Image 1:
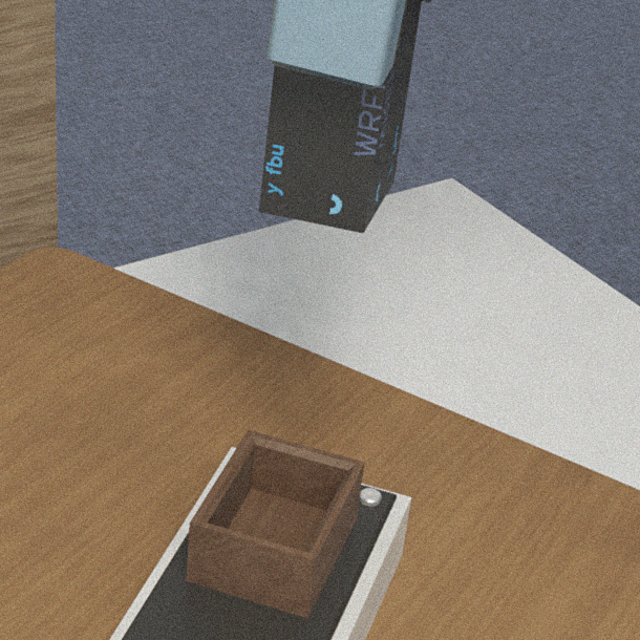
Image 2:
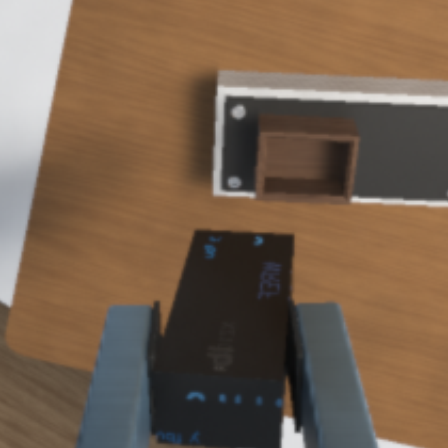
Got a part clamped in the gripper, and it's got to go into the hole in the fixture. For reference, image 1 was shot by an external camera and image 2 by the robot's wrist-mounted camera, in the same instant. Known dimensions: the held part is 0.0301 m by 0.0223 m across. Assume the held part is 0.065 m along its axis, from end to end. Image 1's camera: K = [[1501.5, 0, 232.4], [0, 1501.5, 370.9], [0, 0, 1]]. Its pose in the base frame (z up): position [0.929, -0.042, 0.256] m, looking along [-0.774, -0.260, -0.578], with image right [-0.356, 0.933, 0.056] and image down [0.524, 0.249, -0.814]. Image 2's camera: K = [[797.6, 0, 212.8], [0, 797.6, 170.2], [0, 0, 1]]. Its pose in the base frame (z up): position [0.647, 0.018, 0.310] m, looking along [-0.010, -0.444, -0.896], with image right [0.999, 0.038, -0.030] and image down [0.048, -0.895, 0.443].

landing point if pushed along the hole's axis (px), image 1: (303, 431)
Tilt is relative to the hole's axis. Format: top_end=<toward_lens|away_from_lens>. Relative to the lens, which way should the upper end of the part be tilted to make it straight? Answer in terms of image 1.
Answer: top_end=toward_lens
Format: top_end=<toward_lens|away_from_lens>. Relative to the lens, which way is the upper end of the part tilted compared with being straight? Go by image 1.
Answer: top_end=away_from_lens
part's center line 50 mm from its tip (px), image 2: (225, 370)
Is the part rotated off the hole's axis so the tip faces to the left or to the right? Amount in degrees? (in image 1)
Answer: left, 1°
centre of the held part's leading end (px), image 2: (244, 262)
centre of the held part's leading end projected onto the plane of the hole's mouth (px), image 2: (243, 171)
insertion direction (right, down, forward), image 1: [-0.06, 0.81, 0.58]
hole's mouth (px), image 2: (306, 169)
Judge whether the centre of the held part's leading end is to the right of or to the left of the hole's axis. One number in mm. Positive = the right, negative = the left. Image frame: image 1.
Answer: 4.1
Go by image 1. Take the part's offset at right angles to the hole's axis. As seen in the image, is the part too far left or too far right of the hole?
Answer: Too far right
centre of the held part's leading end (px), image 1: (328, 196)
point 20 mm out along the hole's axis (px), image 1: (286, 420)
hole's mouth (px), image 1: (279, 491)
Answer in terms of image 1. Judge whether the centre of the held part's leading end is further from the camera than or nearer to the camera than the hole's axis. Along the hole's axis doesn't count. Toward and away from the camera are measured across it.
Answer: further
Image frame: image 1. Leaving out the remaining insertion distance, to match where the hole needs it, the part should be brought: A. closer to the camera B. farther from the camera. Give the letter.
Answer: A
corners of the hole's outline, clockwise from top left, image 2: (267, 139), (350, 143), (343, 198), (263, 194)
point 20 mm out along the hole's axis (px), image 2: (310, 194)
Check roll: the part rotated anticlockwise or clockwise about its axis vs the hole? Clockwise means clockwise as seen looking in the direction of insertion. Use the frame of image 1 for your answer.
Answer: anticlockwise
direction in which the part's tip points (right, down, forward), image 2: [0.13, -0.44, 0.89]
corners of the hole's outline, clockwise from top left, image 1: (255, 440), (348, 465), (306, 547), (207, 518)
